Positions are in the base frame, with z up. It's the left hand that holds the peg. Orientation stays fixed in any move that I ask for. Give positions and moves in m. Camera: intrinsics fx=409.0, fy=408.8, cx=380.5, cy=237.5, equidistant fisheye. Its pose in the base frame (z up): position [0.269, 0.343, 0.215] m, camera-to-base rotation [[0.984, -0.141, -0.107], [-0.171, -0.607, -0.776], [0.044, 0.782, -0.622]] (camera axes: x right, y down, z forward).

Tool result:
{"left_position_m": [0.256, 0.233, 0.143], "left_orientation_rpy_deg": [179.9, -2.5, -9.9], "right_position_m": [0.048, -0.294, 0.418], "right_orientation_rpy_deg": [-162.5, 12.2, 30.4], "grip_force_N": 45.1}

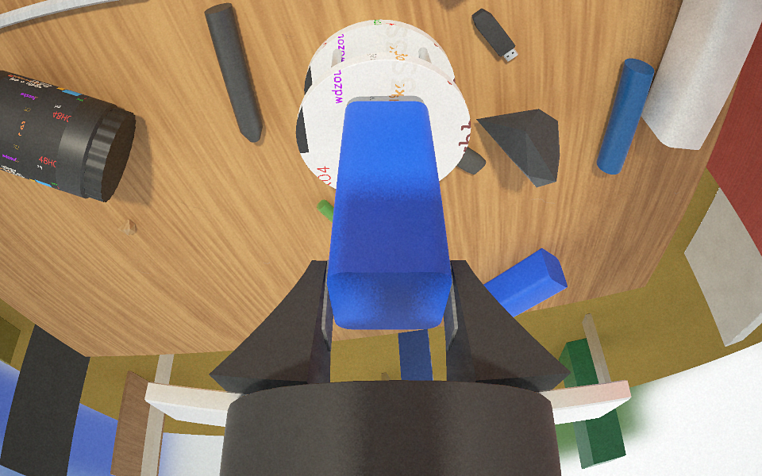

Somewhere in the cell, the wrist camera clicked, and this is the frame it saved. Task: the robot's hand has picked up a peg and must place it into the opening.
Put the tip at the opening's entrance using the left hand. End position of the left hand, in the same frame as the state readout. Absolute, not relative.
[0.255, 0.225, 0.127]
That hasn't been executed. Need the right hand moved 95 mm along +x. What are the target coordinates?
[0.143, -0.294, 0.418]
